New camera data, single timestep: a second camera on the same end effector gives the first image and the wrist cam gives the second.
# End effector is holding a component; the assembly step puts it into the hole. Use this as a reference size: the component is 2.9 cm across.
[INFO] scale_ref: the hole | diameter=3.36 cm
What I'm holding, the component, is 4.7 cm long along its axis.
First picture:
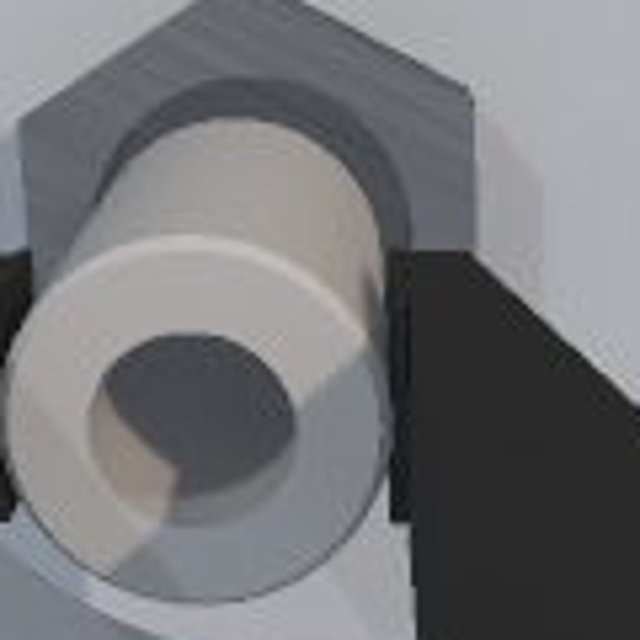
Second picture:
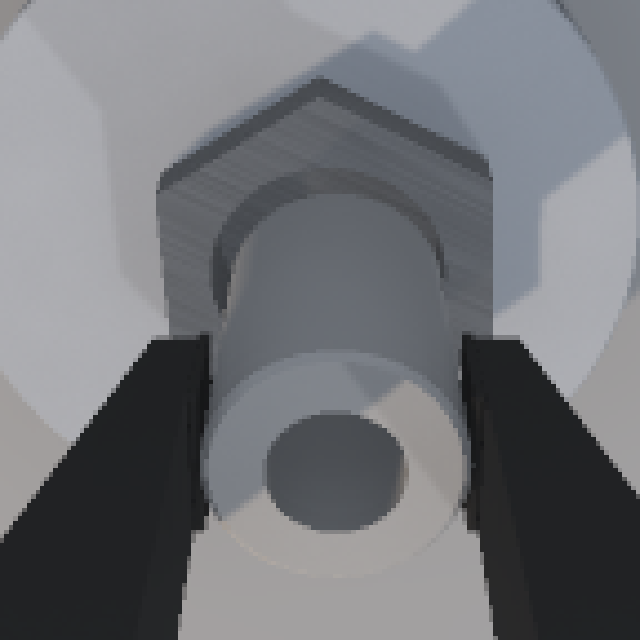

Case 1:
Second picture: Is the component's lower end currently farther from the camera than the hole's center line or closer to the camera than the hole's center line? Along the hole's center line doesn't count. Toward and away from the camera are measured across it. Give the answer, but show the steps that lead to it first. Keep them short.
Leading end at [336, 291], hole at [328, 276]
Gap along the axis ≈ 6.8 mm
Pushed straight in, it lands at [335, 269]
Its miss has a component of 7.0 px closer to the camera
Scale that way ≈ 6.25 px/mm
Offset = 7.0 / 6.25 = 1.1 mm
=> Closer

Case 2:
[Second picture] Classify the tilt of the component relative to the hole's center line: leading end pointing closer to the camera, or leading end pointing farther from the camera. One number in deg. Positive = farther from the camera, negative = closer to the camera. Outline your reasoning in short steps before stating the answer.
Leading end at [336, 291]
30 mm back along its center line: [336, 397]
If it were straight, that would be at [336, 408]
The difference has a component of 11.0 px closer to the camera
At about 7.14 px/mm, that's 11.0 / 7.14 = 1.5 mm
Its back end leans asin(1.5 / 30) = 3° that way, so its leading end points farther from the camera
=> 3

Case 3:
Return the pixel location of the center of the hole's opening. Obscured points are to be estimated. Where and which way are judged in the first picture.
[250, 237]

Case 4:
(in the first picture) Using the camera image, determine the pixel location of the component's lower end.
[235, 261]

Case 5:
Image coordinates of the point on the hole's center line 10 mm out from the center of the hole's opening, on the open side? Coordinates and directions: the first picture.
[244, 257]

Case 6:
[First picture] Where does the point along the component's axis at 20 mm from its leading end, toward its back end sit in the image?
[220, 321]

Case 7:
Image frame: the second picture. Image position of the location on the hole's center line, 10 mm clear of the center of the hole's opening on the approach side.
[328, 309]

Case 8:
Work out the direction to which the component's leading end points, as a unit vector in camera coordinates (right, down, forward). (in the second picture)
[0.00, -0.32, 0.95]

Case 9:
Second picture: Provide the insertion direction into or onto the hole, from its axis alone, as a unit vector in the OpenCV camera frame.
[0.00, -0.37, 0.93]

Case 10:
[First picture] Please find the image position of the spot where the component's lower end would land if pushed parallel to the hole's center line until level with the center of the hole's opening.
[240, 247]

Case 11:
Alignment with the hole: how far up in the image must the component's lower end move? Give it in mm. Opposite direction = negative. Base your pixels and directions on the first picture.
1.1

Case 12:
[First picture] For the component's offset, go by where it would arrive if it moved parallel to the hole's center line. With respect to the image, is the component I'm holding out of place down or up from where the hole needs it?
down
